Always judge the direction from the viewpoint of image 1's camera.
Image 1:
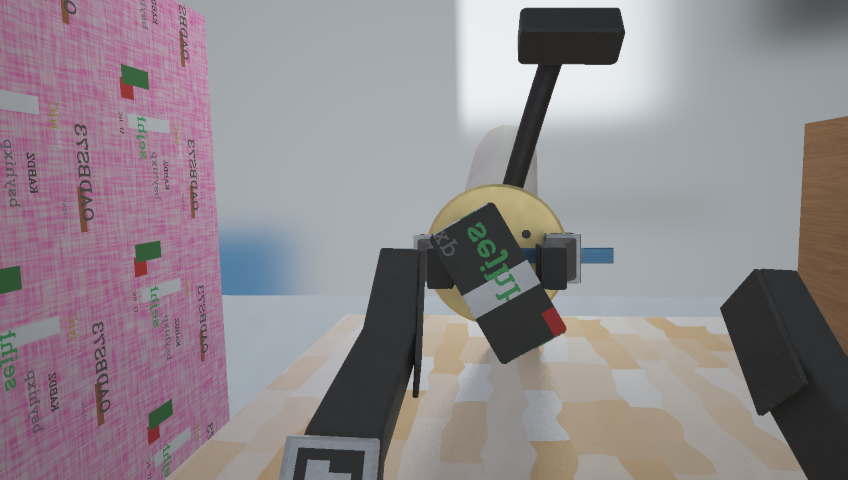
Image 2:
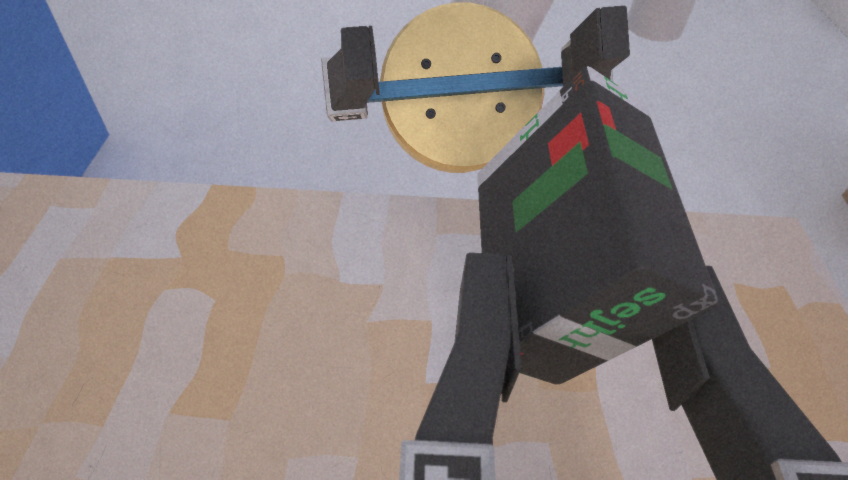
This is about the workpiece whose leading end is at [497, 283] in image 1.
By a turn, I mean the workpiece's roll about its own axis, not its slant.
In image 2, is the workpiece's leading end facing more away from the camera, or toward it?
away

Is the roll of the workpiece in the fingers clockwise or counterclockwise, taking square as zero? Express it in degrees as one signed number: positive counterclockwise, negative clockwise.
29.5
